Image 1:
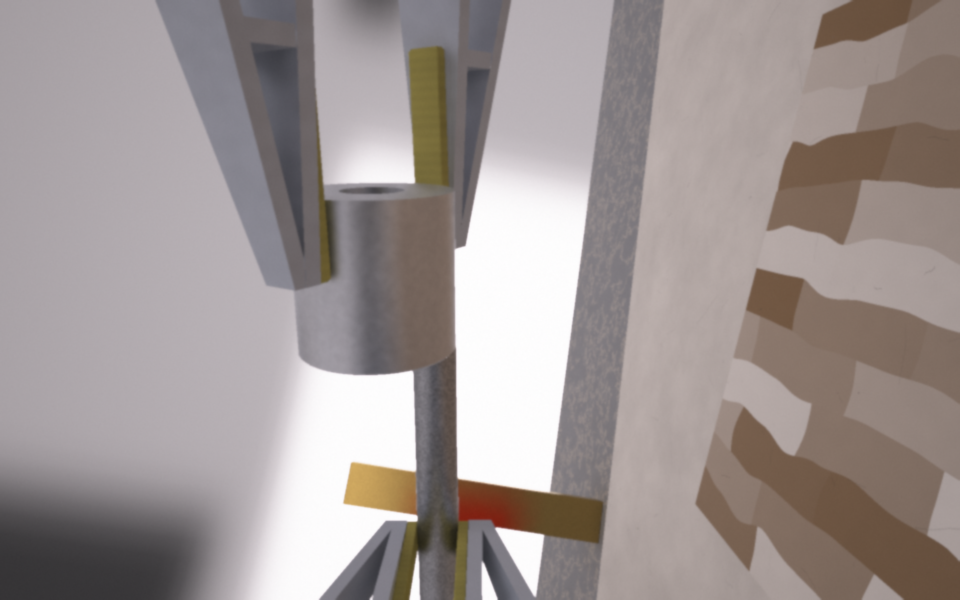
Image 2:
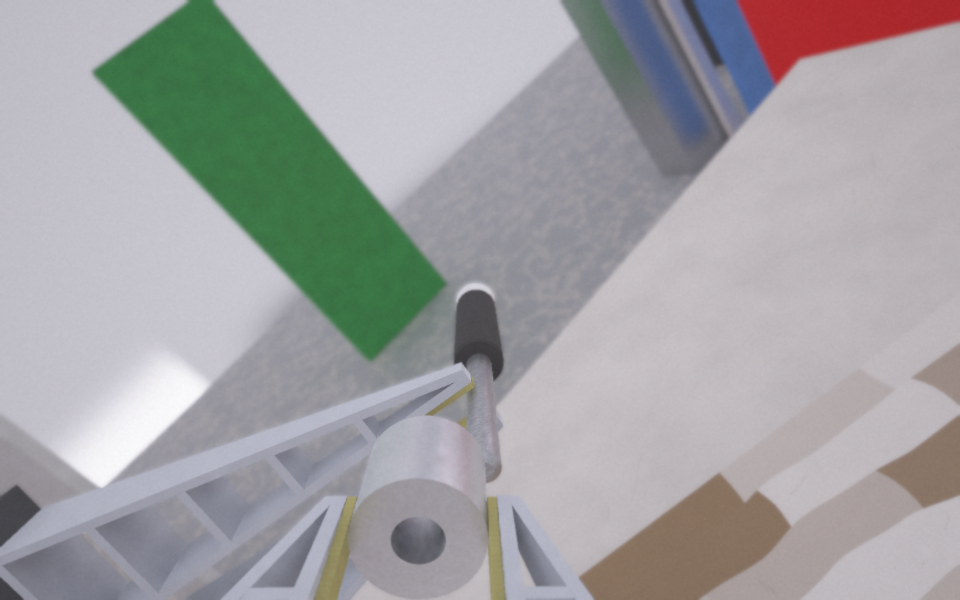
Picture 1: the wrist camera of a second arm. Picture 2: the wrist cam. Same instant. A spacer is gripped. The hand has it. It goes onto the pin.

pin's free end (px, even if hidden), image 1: (434, 335)
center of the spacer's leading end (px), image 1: (378, 347)
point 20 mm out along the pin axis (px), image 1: (431, 196)
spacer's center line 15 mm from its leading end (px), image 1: (373, 236)
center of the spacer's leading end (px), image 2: (427, 467)
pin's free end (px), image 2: (484, 471)
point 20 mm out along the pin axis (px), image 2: (487, 540)
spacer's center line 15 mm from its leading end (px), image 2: (421, 517)
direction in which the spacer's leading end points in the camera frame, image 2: [-0.02, -0.27, 0.96]
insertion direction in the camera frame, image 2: [-0.02, -0.27, 0.96]
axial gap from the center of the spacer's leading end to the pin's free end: 0.9 mm
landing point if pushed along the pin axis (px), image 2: (427, 465)
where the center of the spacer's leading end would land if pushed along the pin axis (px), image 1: (378, 353)
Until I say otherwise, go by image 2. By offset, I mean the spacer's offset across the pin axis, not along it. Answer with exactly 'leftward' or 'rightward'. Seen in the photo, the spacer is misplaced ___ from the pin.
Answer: leftward
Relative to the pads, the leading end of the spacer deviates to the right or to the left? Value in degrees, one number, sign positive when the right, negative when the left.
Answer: 0.3
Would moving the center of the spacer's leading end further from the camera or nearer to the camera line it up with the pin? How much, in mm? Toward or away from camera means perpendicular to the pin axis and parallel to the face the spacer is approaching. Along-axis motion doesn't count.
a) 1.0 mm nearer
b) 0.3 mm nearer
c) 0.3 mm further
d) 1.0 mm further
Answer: d
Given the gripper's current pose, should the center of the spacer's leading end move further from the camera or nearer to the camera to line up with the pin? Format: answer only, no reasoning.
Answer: further
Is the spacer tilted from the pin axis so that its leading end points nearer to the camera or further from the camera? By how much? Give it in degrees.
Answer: nearer, 0.2°
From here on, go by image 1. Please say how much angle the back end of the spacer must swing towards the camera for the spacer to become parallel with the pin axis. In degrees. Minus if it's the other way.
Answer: -0.3
